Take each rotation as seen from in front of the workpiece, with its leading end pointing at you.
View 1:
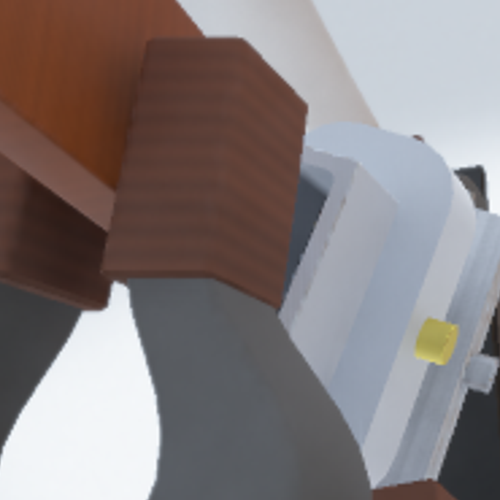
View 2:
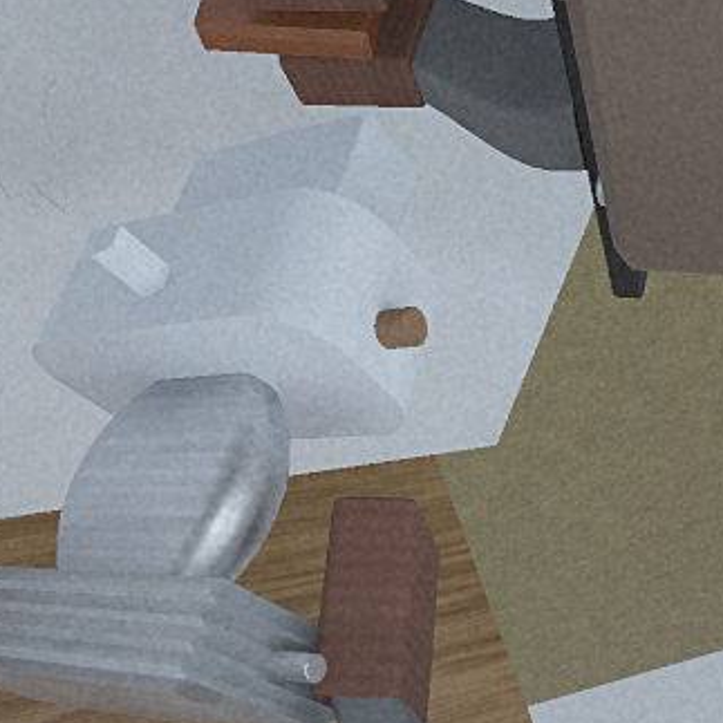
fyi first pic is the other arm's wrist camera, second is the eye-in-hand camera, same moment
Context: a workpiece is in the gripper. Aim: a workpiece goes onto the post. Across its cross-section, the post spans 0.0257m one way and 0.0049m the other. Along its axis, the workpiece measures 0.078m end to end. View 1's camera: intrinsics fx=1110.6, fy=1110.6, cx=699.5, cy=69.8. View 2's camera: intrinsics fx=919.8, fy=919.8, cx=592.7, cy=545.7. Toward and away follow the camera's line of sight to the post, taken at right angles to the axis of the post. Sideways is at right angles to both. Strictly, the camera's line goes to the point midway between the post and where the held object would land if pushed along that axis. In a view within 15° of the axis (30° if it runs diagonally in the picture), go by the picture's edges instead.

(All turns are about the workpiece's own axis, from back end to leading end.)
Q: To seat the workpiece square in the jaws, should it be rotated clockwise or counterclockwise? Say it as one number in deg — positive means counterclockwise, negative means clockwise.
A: +25
